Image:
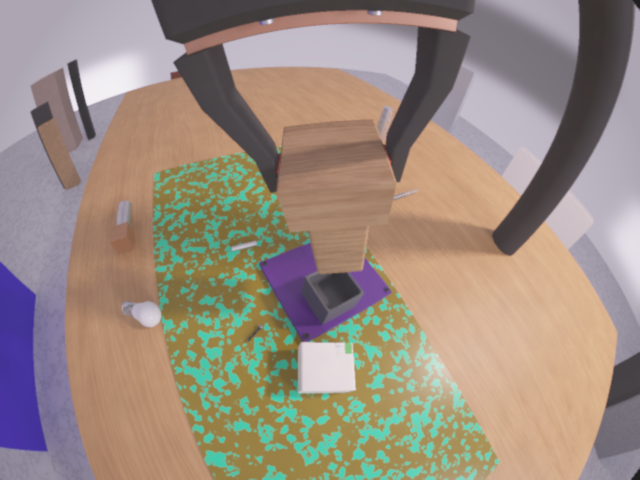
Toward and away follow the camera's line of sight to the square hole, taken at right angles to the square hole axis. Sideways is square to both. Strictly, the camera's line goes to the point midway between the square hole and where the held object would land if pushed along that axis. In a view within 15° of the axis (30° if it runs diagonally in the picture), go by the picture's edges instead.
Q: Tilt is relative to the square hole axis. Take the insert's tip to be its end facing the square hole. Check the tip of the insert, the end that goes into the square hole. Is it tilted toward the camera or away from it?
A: Away from it
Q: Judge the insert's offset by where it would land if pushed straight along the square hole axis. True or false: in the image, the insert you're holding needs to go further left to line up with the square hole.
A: False
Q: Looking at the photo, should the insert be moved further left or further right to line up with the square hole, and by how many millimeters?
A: Further right, 8.2 mm
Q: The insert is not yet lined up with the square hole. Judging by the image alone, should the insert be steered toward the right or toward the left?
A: Toward the right
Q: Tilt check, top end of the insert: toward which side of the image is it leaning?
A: Left
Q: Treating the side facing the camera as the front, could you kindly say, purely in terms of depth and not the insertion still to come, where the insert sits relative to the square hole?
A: Behind it
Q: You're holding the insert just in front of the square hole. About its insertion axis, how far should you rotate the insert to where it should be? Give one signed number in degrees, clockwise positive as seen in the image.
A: -30°
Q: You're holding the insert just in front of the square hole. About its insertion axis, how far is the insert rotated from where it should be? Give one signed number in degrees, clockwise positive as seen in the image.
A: +30°
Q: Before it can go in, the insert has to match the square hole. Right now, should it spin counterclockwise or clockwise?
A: counterclockwise
